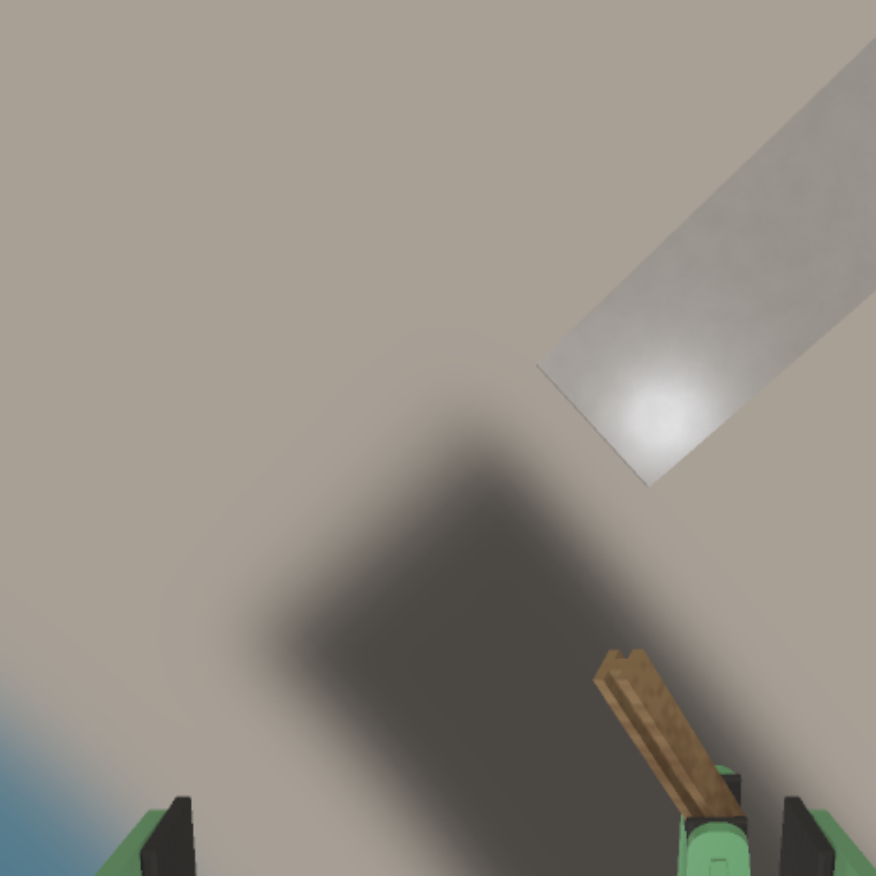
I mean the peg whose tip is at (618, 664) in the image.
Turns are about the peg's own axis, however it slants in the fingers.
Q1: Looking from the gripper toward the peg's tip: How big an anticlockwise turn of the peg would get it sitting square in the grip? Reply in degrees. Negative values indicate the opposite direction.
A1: -26
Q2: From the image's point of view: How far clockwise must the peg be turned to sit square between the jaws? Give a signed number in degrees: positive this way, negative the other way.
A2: -26
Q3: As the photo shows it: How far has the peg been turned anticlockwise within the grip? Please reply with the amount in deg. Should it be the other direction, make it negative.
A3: -26
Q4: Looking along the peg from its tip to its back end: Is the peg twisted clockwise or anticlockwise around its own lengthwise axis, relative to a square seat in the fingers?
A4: Clockwise
